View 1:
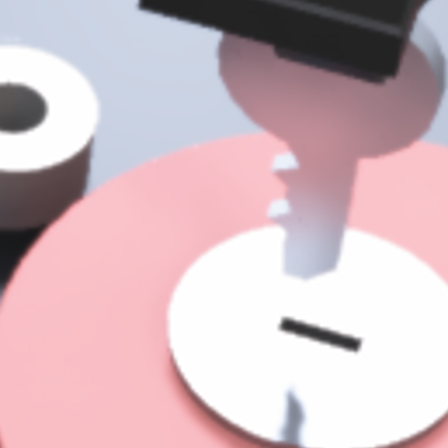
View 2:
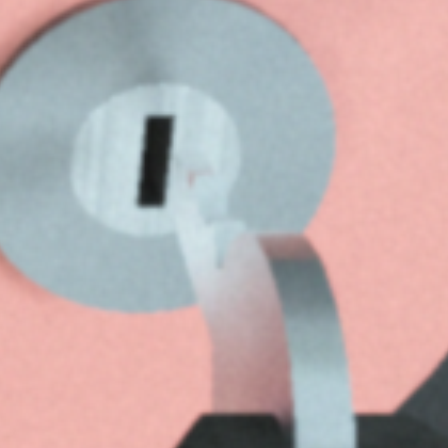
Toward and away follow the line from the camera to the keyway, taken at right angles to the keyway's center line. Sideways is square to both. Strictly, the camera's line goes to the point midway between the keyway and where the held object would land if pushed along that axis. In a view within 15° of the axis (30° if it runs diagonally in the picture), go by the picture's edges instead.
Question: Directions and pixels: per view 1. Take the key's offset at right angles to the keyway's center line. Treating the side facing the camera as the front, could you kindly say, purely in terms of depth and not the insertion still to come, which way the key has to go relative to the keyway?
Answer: Toward the front

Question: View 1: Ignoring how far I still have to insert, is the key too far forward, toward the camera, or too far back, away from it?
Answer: It's too far back.

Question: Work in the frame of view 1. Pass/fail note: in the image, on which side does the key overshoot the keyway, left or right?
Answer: Left

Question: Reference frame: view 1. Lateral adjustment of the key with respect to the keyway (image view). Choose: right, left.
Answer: Right

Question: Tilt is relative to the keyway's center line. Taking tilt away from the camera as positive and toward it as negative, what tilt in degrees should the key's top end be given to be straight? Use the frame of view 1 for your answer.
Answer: +2°

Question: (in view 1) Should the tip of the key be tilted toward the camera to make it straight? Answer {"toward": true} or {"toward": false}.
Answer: {"toward": true}
